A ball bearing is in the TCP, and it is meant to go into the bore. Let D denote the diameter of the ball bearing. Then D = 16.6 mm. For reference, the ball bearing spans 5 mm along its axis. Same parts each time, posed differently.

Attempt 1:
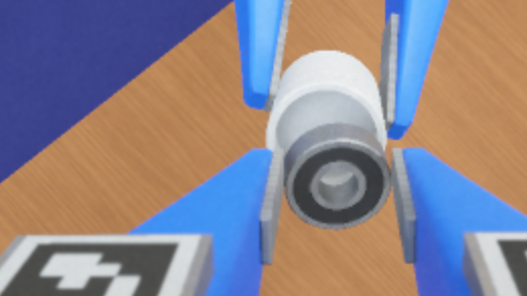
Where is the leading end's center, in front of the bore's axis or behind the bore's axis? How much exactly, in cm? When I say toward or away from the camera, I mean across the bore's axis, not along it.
Behind, 0.18 cm
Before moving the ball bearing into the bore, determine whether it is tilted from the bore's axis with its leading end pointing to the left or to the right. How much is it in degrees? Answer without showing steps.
Left, 6°

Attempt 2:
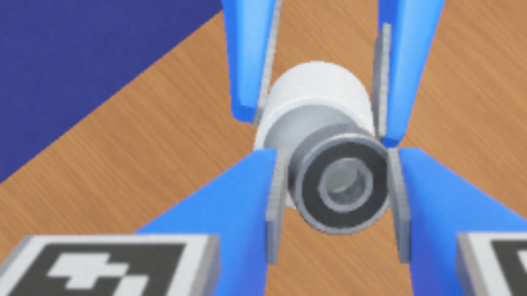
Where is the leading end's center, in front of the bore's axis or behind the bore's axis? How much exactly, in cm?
Behind, 0.12 cm
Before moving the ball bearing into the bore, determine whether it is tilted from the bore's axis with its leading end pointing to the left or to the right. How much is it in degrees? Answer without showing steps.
Left, 15°

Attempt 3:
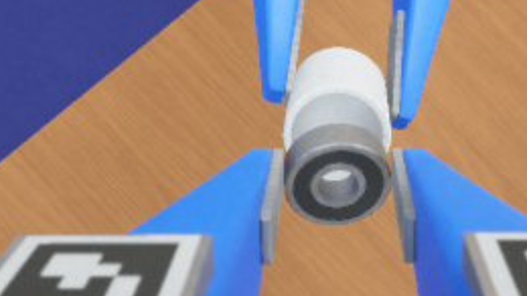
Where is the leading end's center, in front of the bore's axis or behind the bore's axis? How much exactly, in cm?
In front, 0.51 cm
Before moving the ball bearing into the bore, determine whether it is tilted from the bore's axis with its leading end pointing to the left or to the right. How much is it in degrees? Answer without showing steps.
Left, 7°

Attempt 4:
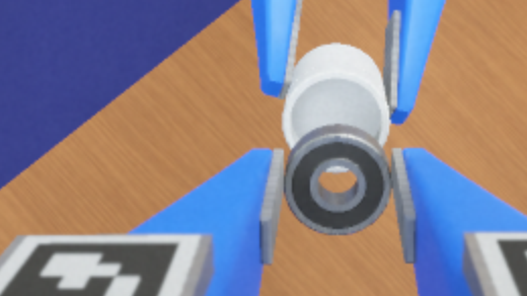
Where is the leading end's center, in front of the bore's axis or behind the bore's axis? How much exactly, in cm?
Behind, 0.02 cm
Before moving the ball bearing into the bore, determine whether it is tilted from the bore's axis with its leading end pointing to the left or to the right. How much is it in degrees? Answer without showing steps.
0°

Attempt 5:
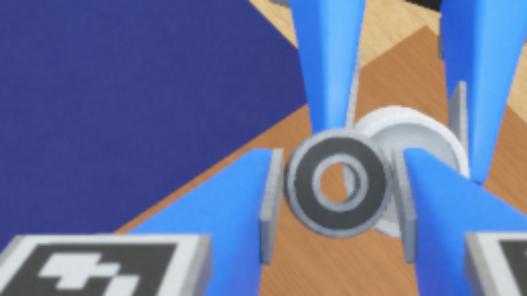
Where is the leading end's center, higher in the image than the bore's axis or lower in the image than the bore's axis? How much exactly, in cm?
Lower, 0.05 cm
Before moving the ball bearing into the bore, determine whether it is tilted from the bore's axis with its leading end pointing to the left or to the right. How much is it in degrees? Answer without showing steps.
Left, 9°

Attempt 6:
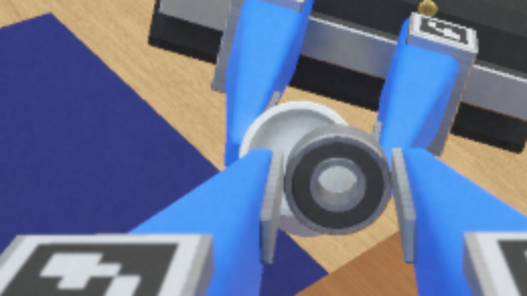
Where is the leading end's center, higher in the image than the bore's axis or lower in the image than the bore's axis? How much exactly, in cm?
Lower, 0.40 cm
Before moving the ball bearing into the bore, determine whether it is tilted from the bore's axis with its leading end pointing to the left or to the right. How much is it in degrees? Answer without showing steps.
Left, 2°

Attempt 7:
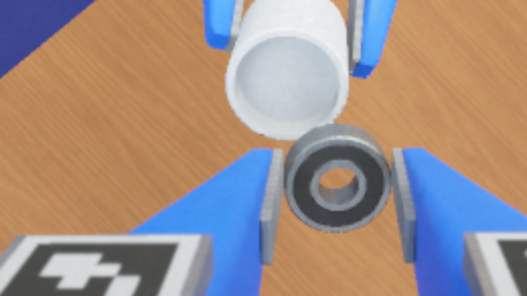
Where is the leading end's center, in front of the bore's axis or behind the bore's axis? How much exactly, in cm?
Behind, 1.03 cm
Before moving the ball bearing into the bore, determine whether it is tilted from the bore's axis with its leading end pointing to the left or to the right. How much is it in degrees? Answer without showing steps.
Left, 5°

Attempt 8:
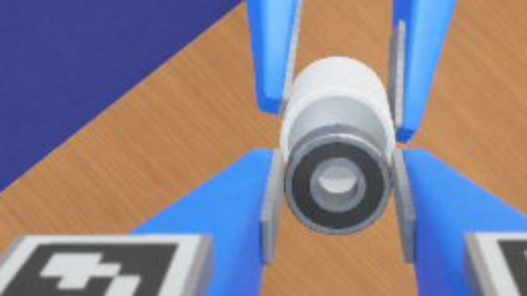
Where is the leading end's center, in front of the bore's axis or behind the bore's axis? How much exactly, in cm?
0.00 cm
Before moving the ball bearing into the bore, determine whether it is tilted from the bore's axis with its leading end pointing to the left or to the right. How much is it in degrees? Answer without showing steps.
0°
